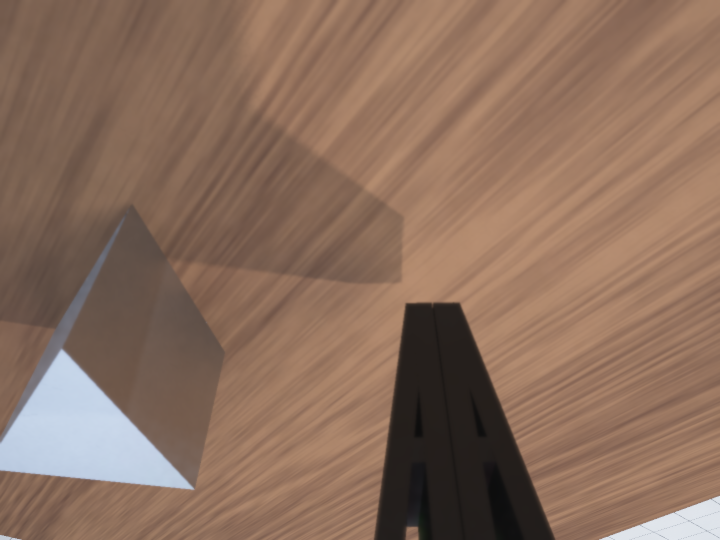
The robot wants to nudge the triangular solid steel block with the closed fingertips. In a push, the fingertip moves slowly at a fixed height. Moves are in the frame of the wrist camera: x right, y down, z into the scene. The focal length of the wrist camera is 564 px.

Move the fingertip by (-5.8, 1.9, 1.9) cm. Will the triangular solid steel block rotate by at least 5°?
Yes.

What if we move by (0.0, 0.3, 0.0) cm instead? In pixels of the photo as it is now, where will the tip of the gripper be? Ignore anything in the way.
(429, 351)

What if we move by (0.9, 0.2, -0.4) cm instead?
(482, 351)
